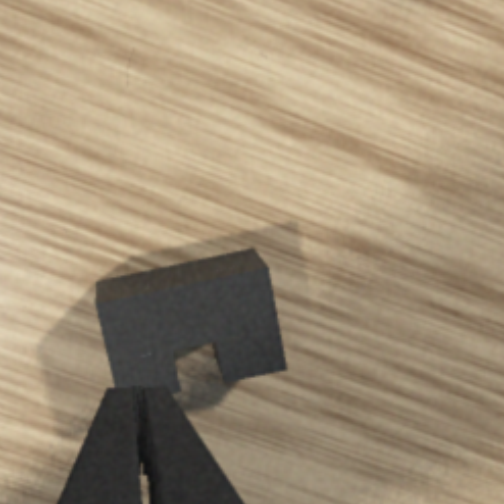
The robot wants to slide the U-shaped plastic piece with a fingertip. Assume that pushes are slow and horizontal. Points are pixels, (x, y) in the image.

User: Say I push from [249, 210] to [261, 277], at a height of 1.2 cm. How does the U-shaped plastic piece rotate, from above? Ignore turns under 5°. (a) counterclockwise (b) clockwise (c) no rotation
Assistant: b
